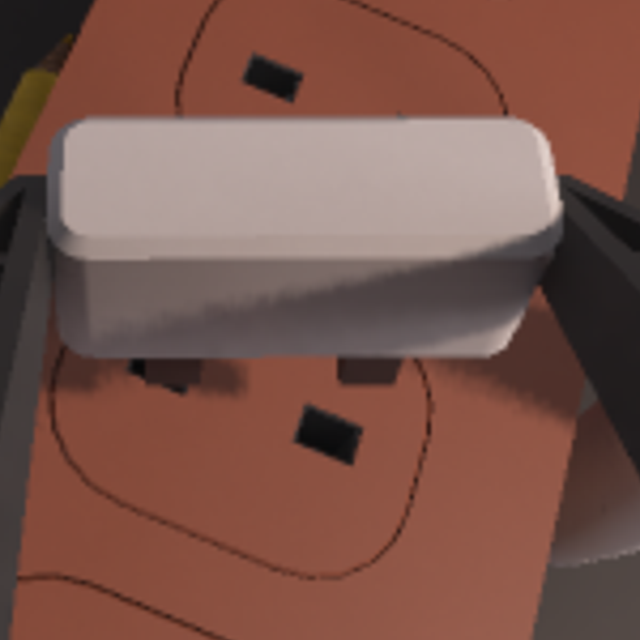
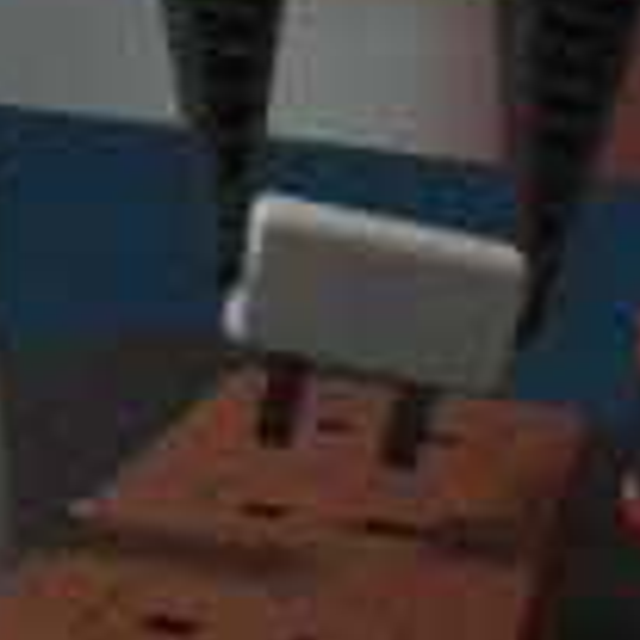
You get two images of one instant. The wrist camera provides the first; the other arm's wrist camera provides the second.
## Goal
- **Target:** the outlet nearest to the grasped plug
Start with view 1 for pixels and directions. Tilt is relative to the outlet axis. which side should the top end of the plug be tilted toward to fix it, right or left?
right
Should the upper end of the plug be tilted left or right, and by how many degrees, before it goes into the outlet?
Right, 11 degrees
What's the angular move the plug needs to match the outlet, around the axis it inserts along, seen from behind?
20 degrees clockwise
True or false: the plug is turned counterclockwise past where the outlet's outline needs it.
True
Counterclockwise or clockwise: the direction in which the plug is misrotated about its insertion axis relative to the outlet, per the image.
counterclockwise
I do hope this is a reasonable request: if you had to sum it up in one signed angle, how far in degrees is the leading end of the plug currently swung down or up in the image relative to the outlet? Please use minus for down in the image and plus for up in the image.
-4°
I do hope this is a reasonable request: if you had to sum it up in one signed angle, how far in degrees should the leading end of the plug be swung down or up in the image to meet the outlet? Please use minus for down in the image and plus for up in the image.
+4°
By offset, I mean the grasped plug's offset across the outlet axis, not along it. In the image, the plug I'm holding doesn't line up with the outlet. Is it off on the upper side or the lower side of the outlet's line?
lower
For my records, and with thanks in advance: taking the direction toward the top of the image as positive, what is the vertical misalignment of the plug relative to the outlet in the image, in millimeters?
-0.9 mm
